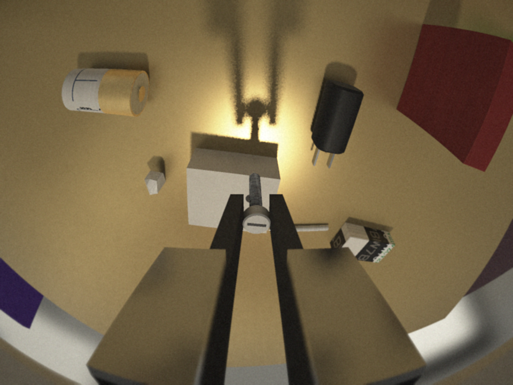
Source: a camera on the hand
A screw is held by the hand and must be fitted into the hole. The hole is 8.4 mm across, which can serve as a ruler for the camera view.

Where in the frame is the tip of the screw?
[254, 177]

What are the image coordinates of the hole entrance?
[250, 198]

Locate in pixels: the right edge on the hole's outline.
[256, 198]

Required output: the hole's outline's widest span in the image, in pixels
11 px

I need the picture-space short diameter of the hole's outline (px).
8 px

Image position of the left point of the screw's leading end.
[249, 177]

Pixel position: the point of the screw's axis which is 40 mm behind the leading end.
[256, 214]

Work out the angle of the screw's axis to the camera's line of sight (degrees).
32°

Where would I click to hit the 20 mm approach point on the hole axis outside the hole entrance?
[250, 216]

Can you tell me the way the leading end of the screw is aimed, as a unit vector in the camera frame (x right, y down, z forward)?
[-0.03, -0.58, 0.81]

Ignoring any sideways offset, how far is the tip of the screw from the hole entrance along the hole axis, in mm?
1.3 mm

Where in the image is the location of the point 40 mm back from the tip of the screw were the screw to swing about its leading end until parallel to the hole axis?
[254, 217]

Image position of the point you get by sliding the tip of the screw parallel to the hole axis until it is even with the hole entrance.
[254, 176]

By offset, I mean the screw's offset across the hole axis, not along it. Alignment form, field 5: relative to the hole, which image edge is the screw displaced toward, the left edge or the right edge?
Right edge

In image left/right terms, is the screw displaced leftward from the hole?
No

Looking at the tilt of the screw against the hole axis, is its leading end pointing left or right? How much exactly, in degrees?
left, 1°

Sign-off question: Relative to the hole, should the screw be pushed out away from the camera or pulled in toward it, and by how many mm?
Out away from the camera, 20.4 mm

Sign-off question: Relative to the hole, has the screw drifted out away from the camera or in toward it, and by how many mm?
In toward the camera, 20.4 mm

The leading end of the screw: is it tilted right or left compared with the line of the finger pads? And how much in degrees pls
left, 2°
